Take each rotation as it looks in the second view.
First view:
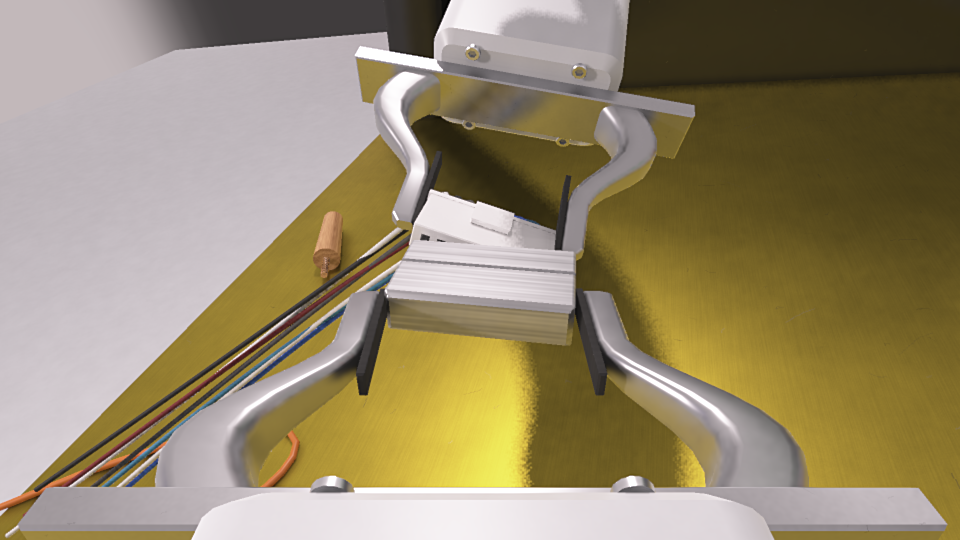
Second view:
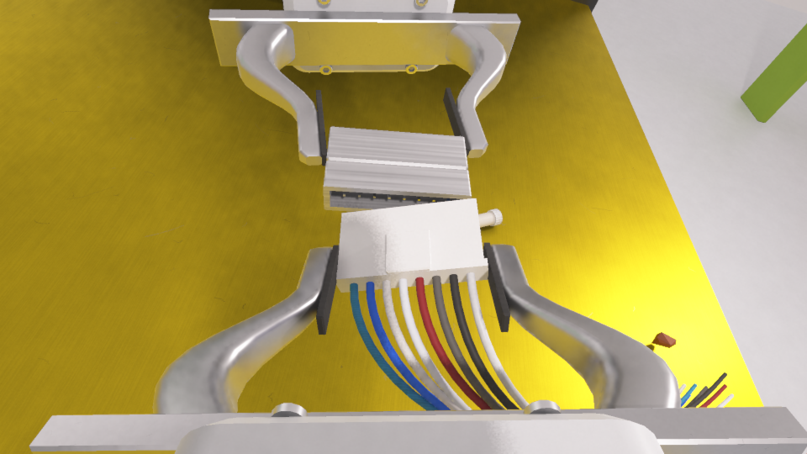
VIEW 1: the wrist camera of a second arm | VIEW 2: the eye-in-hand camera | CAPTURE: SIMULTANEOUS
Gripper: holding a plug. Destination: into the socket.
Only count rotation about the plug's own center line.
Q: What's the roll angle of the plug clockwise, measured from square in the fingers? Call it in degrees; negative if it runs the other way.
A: -8
